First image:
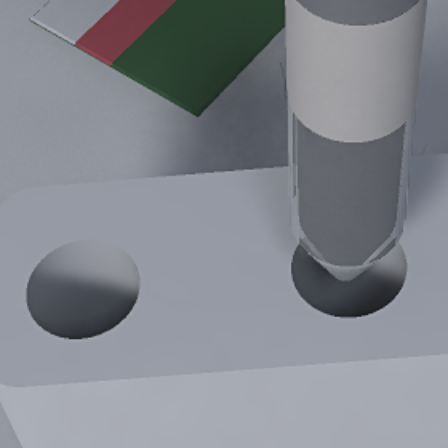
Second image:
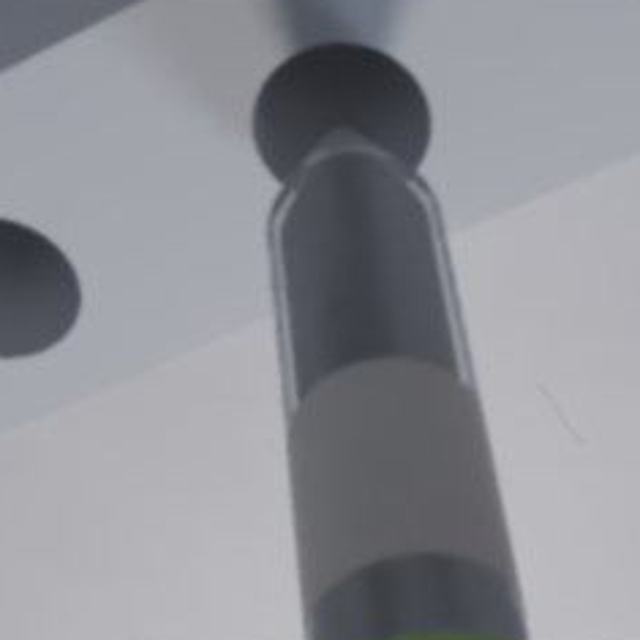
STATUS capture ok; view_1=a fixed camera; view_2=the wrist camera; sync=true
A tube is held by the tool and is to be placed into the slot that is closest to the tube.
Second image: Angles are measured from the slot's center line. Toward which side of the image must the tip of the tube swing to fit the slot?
Right
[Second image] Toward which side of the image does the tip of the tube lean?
Left
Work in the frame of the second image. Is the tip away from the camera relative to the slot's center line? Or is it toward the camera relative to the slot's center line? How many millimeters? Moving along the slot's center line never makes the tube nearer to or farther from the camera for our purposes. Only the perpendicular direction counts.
1.2 mm away
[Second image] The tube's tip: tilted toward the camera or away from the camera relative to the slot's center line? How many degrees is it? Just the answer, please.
0°
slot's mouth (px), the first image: [348, 266]
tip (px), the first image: [345, 269]
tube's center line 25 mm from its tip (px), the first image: [348, 174]
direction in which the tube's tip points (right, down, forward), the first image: [0.02, 0.61, 0.79]
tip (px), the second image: [342, 146]
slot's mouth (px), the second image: [342, 127]
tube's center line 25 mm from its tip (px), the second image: [365, 301]
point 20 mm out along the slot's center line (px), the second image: [346, 247]
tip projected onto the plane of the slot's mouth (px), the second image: [342, 139]
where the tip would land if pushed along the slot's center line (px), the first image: [345, 273]
